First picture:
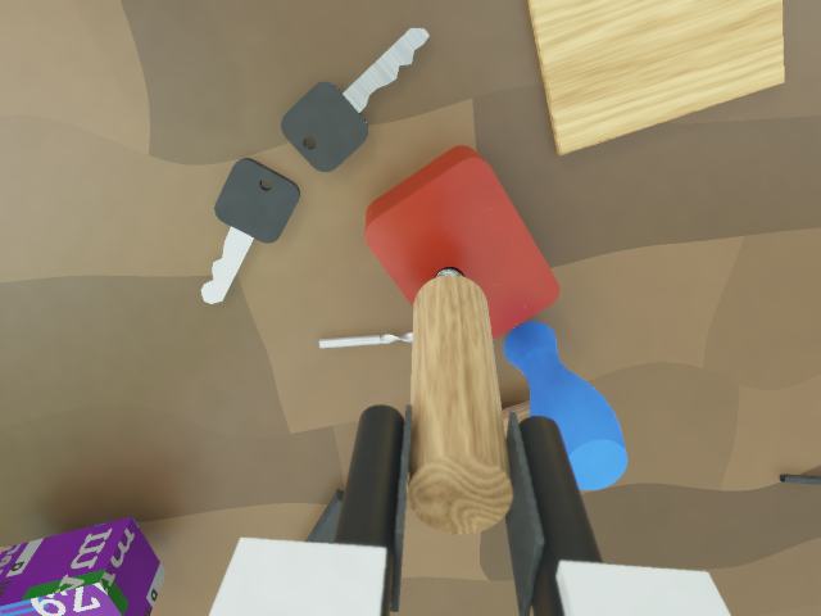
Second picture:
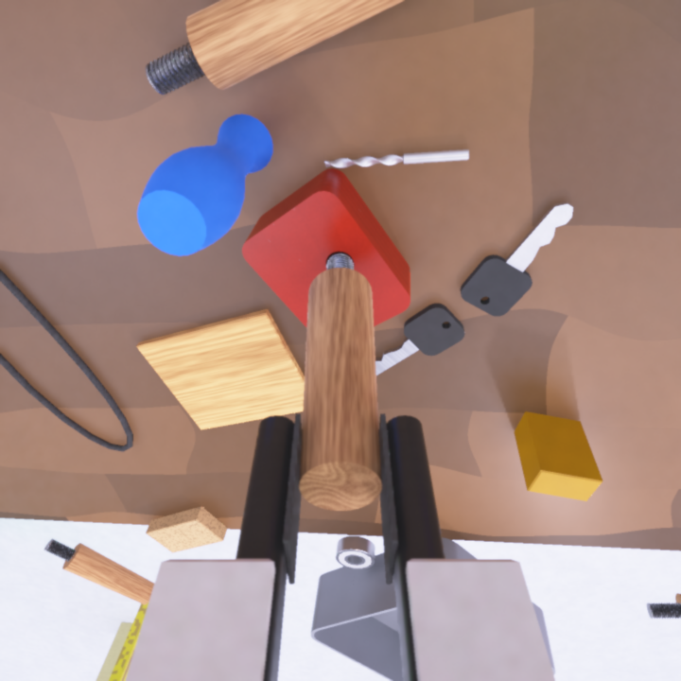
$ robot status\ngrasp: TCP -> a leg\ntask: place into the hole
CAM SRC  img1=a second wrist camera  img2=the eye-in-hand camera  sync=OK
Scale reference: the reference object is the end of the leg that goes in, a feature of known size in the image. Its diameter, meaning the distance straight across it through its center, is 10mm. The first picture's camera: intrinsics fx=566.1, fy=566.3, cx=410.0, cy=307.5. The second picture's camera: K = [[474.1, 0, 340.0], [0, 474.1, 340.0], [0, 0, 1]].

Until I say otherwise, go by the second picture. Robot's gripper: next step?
Tilt the leg's tail end 6 degrees left, pivoting on its leading end. Then guide it straight in.
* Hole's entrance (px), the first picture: [449, 282]
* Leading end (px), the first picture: [449, 282]
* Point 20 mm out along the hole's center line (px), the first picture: [458, 308]
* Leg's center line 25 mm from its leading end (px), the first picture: [450, 316]
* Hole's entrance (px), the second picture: [339, 264]
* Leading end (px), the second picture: [340, 265]
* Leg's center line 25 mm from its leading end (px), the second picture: [340, 302]
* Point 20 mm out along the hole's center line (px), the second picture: [333, 293]
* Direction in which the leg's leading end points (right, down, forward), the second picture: [0.00, -0.62, 0.79]
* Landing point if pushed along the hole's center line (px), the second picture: [340, 264]
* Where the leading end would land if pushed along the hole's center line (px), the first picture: [448, 282]
